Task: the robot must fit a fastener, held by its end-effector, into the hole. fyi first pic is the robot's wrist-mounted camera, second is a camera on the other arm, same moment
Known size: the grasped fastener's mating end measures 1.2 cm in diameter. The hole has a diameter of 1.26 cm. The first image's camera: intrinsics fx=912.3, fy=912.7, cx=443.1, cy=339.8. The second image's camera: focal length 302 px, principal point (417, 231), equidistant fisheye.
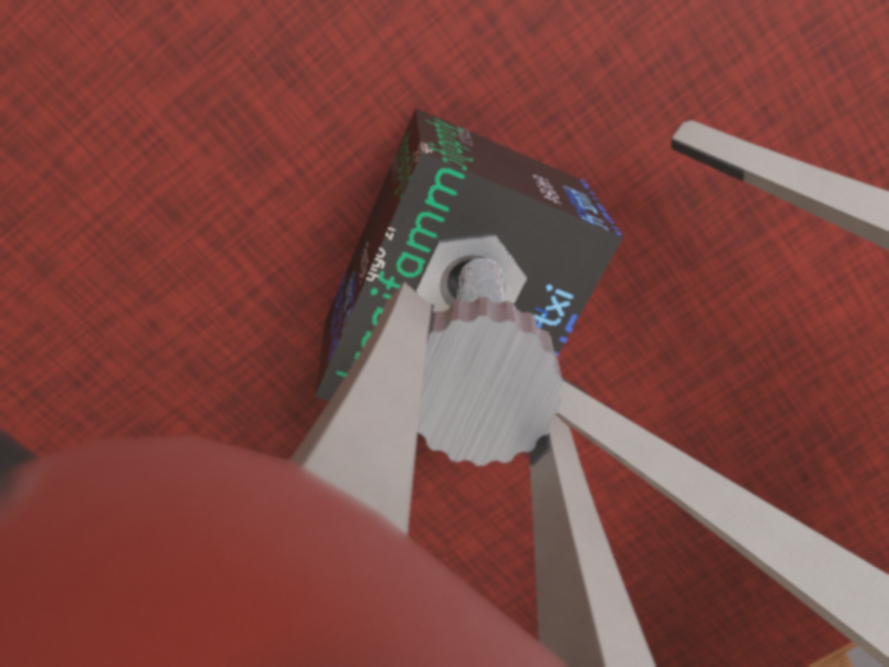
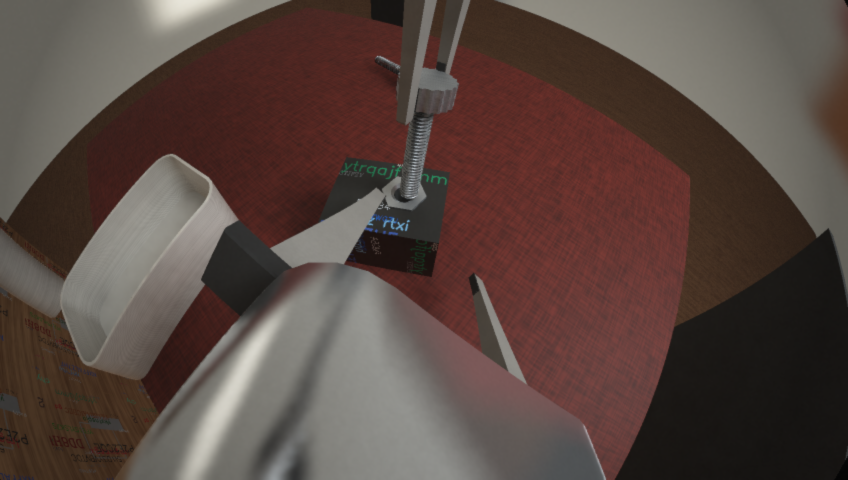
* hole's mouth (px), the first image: (471, 285)
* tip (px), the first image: (482, 279)
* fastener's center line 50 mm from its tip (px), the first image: (481, 344)
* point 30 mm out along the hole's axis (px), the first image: (482, 335)
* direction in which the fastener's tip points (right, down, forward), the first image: [0.04, -0.33, 0.94]
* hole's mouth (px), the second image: (404, 192)
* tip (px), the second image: (408, 192)
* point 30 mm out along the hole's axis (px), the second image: (404, 158)
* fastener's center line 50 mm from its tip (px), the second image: (420, 123)
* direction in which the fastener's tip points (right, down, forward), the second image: [-0.14, 0.62, 0.77]
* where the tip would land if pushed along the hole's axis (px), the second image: (408, 194)
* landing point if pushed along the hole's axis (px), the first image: (481, 276)
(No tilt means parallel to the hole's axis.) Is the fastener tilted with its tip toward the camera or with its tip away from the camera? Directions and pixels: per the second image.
It's tilted 7.3° with its tip toward the camera.
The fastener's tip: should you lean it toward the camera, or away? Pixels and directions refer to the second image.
away
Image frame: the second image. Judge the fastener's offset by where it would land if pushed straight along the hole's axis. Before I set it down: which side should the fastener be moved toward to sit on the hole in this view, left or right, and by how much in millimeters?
Left, 3 millimeters
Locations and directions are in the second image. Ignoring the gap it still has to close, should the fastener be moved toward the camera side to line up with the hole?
No
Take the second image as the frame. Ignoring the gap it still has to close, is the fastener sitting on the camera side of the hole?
Yes
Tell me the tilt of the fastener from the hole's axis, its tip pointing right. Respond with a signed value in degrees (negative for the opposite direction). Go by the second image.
-5.7
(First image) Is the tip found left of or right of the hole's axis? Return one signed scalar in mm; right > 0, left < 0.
3
